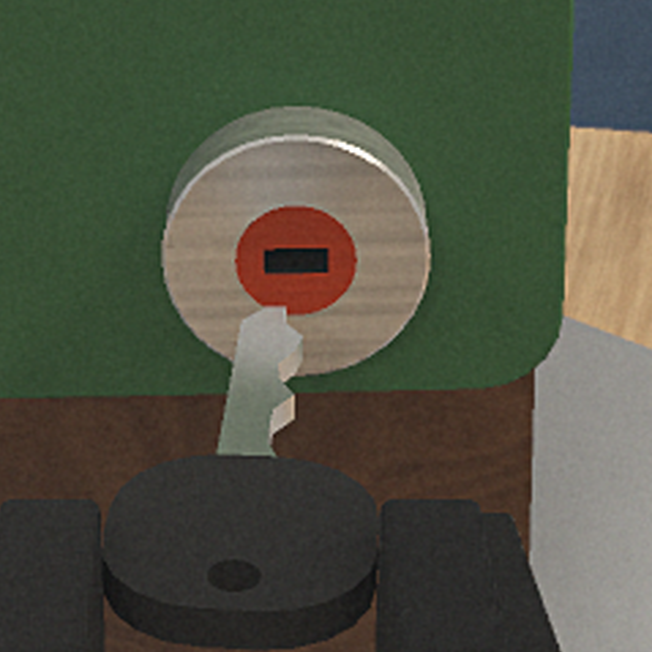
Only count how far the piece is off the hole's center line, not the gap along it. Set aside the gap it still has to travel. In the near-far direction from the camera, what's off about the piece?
It's too far from the camera.
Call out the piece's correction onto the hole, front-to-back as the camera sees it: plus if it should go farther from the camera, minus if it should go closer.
-1.0 mm
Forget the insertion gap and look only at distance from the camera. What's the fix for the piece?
Move it toward the camera.
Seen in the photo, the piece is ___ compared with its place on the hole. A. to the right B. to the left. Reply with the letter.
B
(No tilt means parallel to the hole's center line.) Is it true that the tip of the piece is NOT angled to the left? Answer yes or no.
yes
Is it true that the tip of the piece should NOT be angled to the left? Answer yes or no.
no
